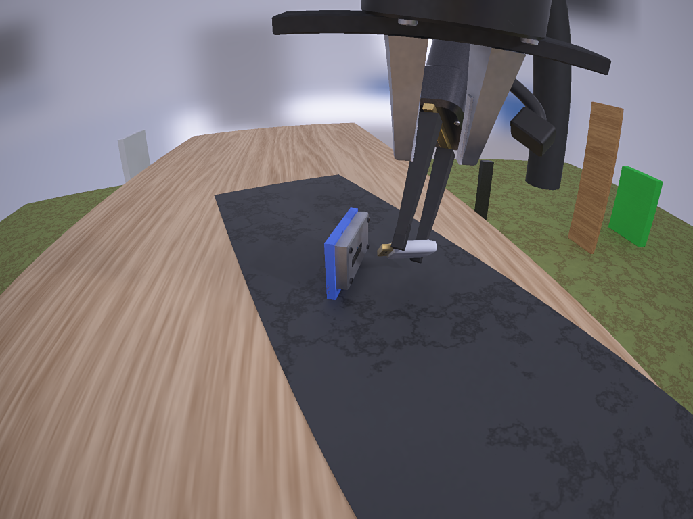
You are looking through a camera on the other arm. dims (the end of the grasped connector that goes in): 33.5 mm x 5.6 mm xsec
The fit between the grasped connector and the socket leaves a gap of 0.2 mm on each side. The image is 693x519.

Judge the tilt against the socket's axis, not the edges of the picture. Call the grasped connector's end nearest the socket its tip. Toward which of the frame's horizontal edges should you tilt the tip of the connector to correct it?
Toward the top edge
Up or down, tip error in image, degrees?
Down 8°
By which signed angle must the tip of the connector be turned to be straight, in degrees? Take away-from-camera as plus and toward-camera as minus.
+16°
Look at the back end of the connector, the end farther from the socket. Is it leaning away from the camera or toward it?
Away
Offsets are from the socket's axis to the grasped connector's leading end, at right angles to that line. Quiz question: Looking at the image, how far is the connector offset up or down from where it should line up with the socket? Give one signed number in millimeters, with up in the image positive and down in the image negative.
+5 mm
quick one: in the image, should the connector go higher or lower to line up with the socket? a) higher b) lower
b
